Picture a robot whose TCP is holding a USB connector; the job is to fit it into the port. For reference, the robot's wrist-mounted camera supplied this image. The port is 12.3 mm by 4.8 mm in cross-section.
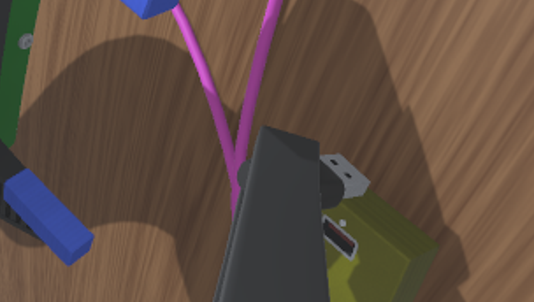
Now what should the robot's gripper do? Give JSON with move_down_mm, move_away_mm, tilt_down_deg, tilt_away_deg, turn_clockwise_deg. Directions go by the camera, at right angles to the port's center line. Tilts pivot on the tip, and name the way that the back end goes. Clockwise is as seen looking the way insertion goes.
{"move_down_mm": 14.6, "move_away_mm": 15.1, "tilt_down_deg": 5, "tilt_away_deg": 8, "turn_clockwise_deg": -5}
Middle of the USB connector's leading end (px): (351, 174)
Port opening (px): (337, 237)
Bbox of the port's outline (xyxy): [321, 217, 355, 257]
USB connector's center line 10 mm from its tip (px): (325, 177)
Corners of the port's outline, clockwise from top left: (325, 217), (355, 244), (350, 257), (321, 231)
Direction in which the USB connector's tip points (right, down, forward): [0.63, -0.11, 0.77]
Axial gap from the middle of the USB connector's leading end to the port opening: 2 mm
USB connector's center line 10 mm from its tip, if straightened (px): (323, 182)
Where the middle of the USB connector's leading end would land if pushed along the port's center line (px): (357, 172)
